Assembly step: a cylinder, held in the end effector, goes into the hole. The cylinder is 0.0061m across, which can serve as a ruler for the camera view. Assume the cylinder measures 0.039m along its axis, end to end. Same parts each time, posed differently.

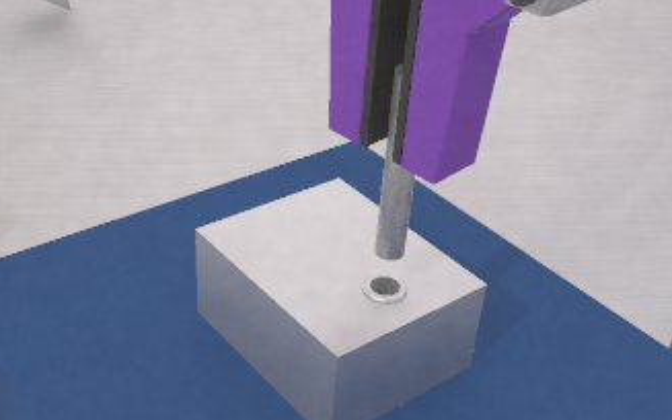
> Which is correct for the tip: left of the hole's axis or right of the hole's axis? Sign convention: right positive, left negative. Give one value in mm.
0.0
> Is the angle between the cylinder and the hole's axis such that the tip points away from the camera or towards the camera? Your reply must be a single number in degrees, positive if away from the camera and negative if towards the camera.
0
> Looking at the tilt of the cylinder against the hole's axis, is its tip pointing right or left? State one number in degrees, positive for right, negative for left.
0
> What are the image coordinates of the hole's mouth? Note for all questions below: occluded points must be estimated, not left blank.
[385, 286]

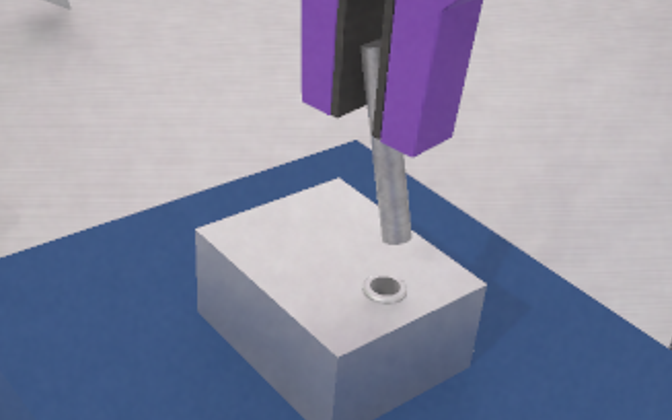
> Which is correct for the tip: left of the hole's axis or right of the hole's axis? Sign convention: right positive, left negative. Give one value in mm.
1.2
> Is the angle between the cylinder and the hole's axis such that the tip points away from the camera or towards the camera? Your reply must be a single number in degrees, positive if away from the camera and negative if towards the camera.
-10
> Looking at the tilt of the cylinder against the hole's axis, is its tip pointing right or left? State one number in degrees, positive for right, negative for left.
12
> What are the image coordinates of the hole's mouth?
[385, 286]

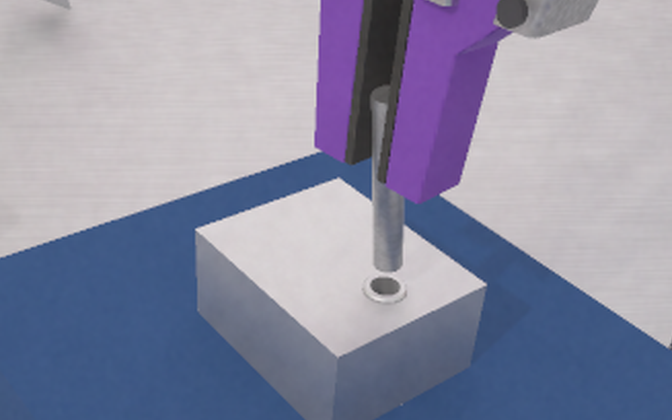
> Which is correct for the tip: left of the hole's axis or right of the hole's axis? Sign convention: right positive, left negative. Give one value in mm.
0.0
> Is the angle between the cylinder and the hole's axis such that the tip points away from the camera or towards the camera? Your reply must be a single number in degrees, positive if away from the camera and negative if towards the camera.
6
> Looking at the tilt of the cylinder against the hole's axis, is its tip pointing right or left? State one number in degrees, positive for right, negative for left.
5
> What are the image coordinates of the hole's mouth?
[385, 286]

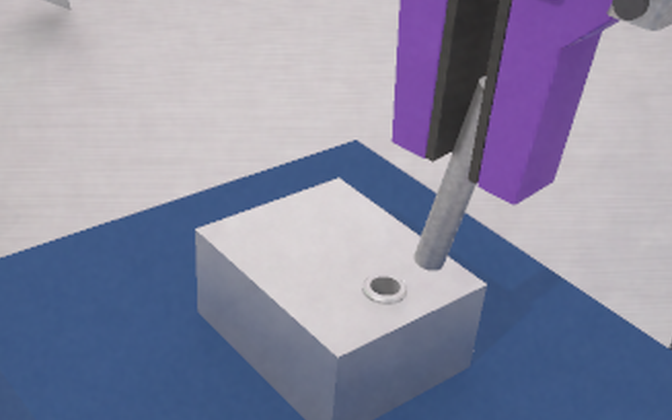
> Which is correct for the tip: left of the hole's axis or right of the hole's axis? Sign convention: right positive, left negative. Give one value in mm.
7.9
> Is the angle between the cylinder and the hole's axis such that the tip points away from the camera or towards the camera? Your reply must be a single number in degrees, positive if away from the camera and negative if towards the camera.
3
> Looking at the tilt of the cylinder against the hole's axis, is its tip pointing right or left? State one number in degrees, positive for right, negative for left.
-10
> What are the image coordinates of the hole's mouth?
[385, 286]

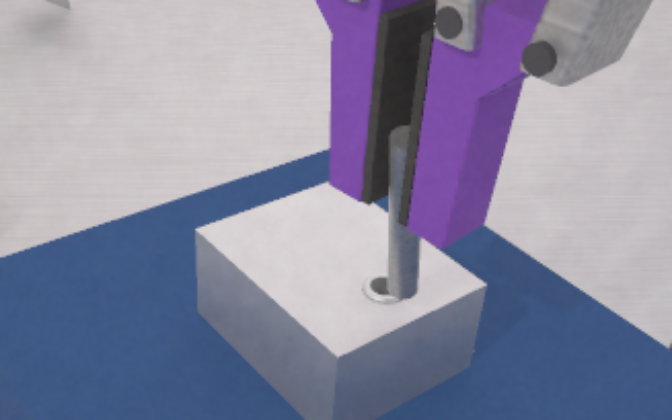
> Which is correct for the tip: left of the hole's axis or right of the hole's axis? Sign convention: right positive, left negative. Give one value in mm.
3.6
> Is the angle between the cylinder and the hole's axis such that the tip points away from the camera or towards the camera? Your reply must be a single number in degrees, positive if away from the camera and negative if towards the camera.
14
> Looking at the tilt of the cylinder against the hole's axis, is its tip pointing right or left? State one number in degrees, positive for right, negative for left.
4
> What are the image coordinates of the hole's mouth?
[385, 286]

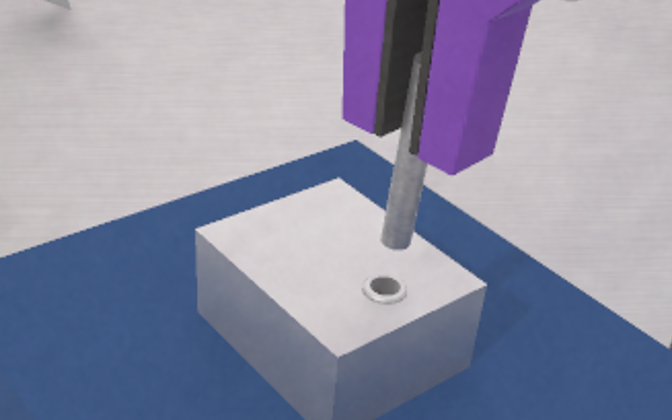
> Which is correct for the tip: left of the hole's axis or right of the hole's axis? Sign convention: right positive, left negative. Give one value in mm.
1.0
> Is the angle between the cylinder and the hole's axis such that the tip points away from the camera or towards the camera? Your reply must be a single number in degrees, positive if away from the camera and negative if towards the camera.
2
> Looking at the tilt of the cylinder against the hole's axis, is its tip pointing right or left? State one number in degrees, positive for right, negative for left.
-3
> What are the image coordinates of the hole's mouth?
[385, 286]

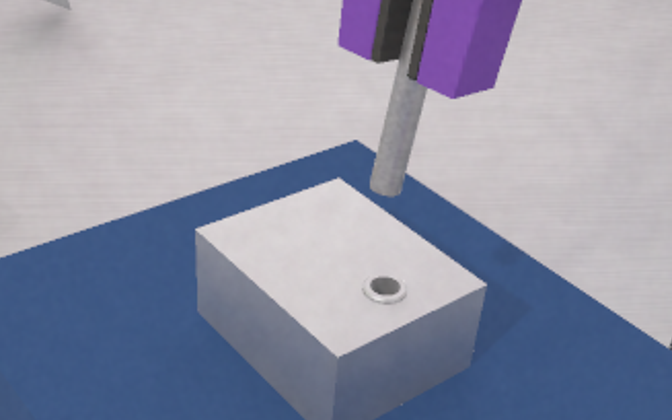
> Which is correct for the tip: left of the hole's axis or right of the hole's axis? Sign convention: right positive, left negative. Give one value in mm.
-2.3
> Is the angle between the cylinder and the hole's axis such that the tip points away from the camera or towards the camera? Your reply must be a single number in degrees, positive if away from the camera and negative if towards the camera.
-4
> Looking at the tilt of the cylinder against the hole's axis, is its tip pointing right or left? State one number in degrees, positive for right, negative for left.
-7
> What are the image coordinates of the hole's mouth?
[385, 286]

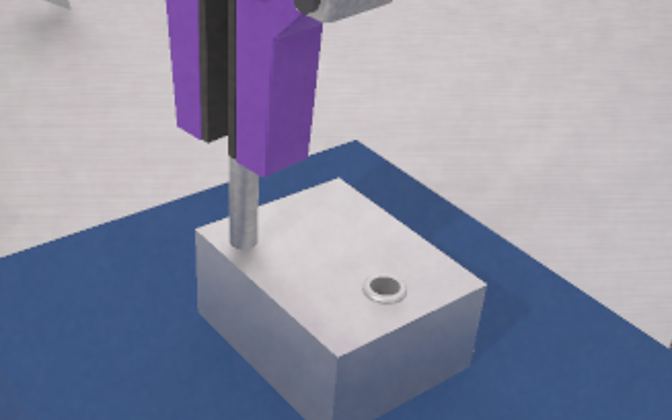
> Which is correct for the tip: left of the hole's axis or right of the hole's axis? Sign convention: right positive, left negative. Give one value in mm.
-30.6
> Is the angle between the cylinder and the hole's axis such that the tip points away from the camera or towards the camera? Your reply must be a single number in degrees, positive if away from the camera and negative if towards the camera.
0
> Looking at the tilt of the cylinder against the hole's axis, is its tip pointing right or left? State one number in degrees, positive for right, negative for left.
0
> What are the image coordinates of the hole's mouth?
[385, 286]
